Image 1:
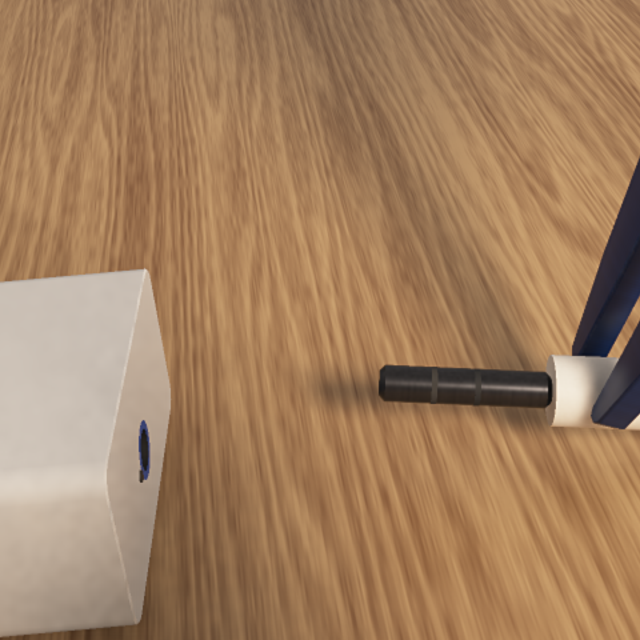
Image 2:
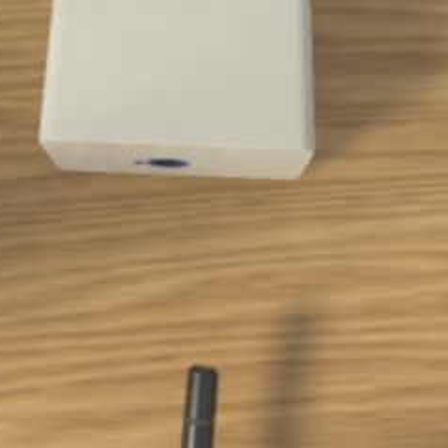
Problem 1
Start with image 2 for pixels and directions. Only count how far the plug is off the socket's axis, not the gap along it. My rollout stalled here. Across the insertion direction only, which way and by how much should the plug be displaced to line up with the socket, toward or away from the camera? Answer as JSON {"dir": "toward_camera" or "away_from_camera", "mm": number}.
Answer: {"dir": "away_from_camera", "mm": 2.5}
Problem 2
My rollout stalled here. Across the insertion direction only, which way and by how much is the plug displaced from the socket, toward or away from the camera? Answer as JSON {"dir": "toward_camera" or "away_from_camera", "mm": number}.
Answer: {"dir": "toward_camera", "mm": 2.5}
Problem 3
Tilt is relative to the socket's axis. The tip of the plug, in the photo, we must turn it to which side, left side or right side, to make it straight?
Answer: left
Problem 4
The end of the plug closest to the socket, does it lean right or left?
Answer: It leans right.
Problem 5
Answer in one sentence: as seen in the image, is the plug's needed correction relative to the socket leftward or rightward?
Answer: Its needed correction is leftward.
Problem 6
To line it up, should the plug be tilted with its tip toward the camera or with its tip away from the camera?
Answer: Tilt it 7° with its tip away from the camera.
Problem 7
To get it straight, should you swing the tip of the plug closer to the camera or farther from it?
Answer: farther
